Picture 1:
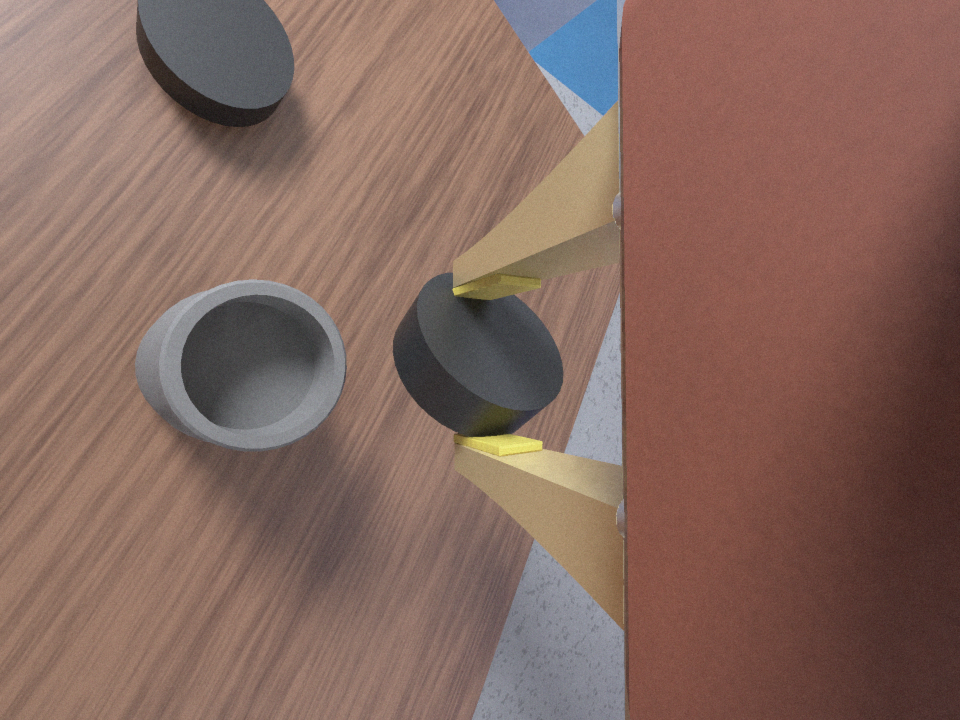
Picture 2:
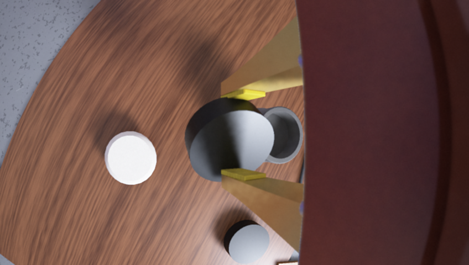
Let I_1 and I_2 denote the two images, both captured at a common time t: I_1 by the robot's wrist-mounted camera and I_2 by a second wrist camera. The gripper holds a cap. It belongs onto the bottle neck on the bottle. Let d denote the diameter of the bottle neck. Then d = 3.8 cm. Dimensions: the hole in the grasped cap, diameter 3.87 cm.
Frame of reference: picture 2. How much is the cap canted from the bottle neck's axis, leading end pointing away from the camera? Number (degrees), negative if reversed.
-1
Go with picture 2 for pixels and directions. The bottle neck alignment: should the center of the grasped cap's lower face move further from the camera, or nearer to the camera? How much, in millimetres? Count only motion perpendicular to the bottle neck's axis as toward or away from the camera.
Further, 44.8 mm
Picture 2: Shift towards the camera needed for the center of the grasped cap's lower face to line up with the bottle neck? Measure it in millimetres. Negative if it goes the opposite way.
-44.8
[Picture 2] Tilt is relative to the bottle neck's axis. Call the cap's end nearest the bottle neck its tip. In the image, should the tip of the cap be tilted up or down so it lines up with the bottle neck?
down
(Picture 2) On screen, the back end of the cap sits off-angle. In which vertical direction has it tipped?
Down
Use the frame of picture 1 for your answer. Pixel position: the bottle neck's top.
(265, 365)
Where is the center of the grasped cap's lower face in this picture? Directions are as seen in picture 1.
(466, 368)
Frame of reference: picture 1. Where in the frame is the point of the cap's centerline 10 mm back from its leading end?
(486, 345)
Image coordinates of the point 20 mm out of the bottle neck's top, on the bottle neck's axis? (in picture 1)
(294, 364)
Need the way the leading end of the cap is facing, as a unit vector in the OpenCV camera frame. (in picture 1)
[-0.52, 0.57, 0.64]
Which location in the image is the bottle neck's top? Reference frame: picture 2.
(281, 135)
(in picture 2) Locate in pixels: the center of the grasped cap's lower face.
(224, 133)
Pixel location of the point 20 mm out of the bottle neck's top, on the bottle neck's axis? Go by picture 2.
(301, 134)
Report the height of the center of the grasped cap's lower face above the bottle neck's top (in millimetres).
14.9 mm
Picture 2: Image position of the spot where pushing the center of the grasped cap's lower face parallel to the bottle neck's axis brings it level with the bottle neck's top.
(215, 133)
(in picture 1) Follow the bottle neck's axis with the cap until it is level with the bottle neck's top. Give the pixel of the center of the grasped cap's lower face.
(434, 368)
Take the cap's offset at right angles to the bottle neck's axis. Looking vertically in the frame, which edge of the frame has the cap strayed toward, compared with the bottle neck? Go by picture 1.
The bottom edge
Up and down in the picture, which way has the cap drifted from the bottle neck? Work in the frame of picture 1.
Down
